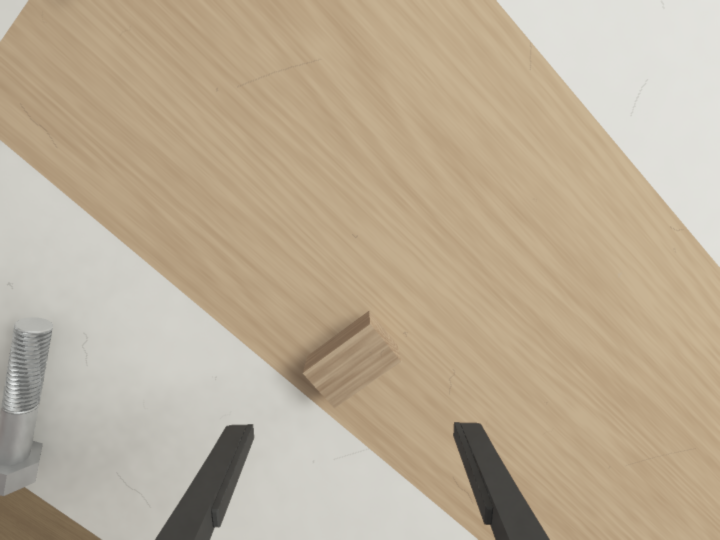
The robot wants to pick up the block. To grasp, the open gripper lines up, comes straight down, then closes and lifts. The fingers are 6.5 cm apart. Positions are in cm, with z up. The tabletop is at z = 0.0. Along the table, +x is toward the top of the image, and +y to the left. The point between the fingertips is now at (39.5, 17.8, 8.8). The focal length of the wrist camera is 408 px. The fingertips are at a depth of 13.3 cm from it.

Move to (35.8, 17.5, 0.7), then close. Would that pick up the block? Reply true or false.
false

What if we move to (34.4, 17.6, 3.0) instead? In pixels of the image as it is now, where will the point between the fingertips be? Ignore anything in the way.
(360, 445)

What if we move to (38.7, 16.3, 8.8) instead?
(400, 451)

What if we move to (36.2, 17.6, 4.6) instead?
(359, 433)

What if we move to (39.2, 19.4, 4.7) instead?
(318, 375)

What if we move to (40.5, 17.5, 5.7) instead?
(362, 357)

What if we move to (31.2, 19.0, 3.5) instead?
(331, 507)

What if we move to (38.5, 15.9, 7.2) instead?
(407, 423)

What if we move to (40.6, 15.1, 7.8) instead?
(432, 382)
